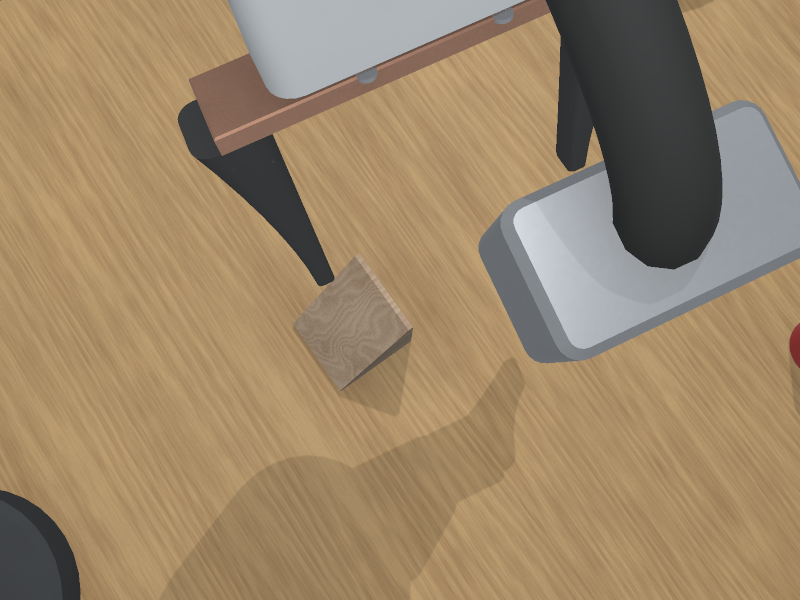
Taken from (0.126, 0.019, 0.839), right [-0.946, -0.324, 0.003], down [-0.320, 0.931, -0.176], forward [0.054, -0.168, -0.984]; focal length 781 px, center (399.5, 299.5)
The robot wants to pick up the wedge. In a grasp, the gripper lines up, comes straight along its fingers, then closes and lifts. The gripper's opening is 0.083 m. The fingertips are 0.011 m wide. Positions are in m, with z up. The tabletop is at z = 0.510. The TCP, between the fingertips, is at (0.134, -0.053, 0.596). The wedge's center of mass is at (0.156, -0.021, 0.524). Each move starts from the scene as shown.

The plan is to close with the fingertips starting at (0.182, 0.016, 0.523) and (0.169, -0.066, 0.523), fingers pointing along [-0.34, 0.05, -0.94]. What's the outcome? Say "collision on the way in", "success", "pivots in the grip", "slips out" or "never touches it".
slips out

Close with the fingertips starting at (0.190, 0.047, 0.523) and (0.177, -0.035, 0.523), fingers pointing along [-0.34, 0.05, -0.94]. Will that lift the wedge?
No

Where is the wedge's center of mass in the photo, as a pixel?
(360, 320)

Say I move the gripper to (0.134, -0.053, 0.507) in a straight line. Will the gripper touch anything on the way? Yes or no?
Yes
